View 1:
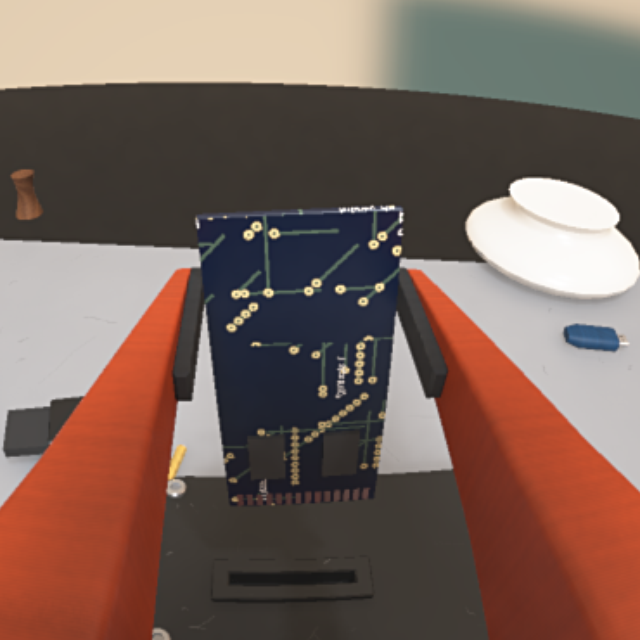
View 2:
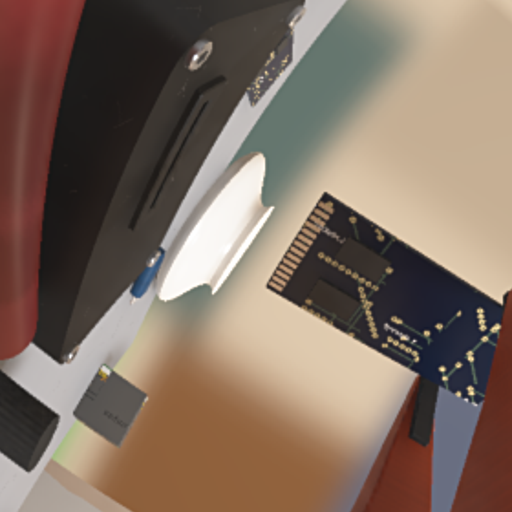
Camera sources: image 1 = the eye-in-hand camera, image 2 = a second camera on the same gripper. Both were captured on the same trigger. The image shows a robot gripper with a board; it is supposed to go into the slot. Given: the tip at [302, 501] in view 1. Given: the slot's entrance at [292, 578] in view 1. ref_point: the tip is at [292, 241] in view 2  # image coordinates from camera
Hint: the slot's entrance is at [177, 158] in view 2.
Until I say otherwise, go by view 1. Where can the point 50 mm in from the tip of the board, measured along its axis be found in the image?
[301, 299]
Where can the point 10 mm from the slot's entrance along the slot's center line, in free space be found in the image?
[295, 560]
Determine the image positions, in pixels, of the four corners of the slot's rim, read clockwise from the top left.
[229, 572], [354, 570], [356, 581], [228, 584]
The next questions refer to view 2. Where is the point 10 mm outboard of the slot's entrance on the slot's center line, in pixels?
[209, 183]
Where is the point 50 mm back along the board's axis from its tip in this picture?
[466, 345]
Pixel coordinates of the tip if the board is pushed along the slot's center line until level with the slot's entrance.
[180, 156]
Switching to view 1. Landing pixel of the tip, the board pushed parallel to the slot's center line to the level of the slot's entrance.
[293, 572]
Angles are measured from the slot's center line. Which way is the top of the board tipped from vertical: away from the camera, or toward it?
away
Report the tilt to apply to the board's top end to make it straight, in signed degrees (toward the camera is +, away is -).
+3.3°
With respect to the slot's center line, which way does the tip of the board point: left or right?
Right
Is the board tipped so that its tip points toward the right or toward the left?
Its tip points toward the right.
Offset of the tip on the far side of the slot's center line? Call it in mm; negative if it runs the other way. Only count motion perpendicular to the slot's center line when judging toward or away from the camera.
2
